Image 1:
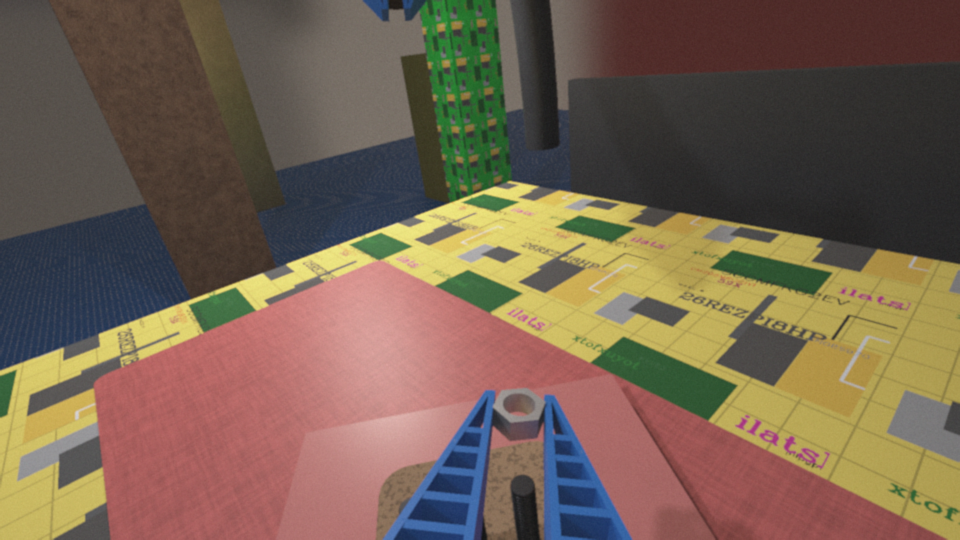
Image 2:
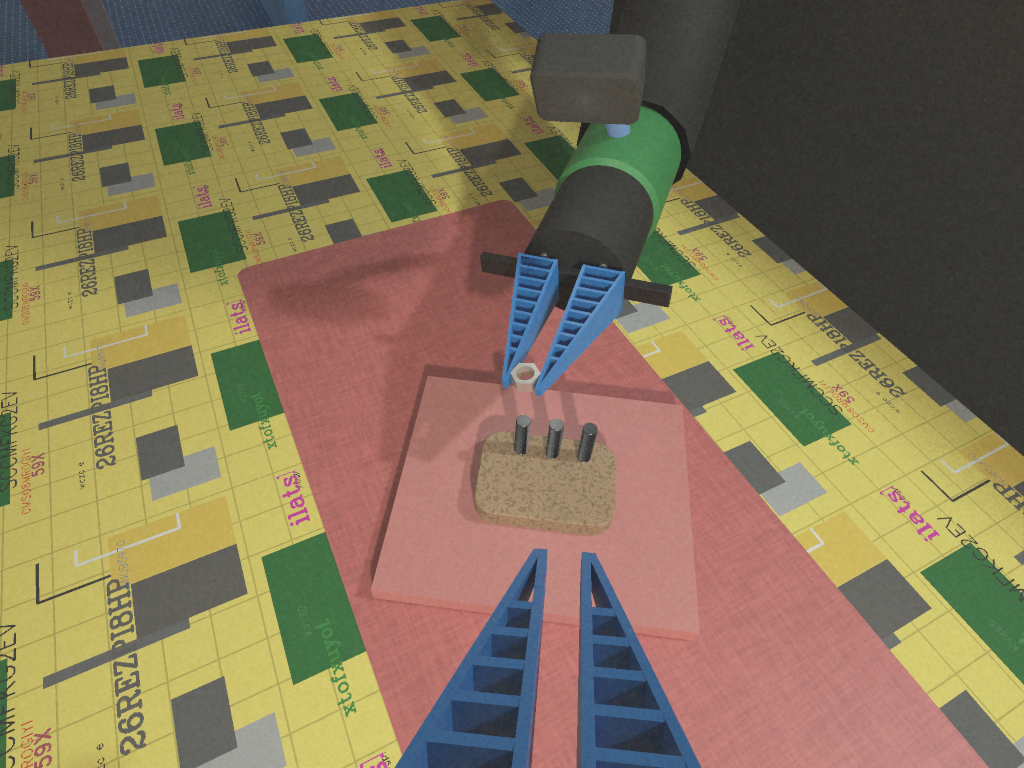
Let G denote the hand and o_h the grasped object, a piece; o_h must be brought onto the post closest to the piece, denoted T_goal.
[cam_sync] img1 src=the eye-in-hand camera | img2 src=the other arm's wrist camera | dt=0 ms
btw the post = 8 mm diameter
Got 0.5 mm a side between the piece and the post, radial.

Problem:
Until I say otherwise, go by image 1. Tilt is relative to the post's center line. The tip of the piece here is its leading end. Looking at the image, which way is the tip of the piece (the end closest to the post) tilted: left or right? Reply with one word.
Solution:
left

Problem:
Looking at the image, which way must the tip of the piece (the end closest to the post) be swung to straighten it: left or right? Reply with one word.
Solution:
right

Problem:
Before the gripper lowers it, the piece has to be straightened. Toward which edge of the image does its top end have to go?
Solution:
Left

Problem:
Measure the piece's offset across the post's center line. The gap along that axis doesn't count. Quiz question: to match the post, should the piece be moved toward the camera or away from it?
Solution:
Away from it

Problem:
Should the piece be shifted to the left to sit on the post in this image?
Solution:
Yes

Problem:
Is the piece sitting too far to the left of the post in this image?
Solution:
No

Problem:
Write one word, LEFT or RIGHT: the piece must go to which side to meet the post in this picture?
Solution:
LEFT
